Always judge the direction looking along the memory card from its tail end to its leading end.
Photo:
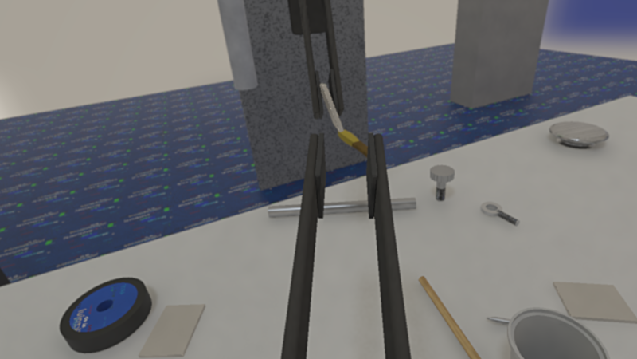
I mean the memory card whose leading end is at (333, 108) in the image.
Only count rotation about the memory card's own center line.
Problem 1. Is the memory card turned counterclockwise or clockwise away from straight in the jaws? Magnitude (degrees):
15.2° clockwise
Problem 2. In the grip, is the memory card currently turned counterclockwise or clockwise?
clockwise
